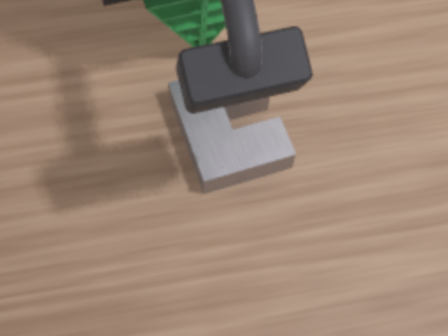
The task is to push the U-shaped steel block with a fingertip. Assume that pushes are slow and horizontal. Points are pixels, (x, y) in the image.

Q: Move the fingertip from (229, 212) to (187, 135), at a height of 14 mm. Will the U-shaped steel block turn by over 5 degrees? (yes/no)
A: yes
